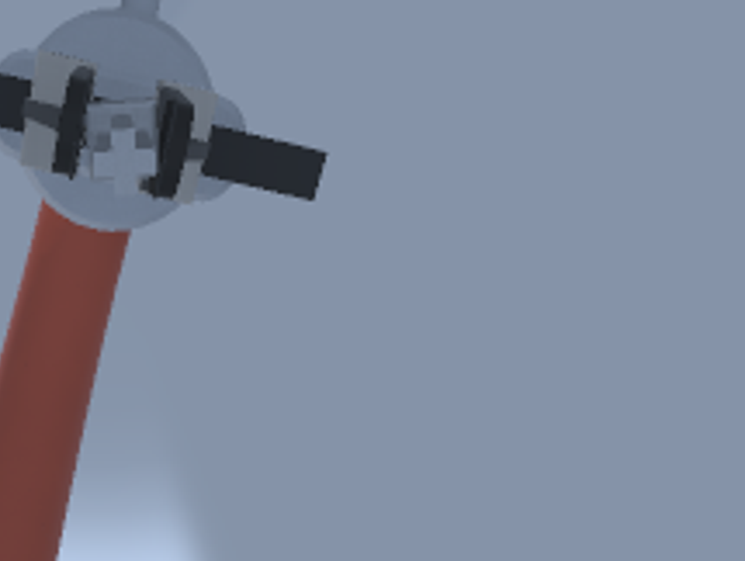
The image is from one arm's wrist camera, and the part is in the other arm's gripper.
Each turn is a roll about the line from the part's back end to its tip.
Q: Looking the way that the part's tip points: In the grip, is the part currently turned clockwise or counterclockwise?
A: clockwise
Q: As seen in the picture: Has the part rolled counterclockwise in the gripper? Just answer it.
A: yes
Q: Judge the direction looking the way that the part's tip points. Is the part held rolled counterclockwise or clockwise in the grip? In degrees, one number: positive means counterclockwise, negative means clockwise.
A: -16
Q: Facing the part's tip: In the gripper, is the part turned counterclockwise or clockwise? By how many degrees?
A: counterclockwise, 16 degrees
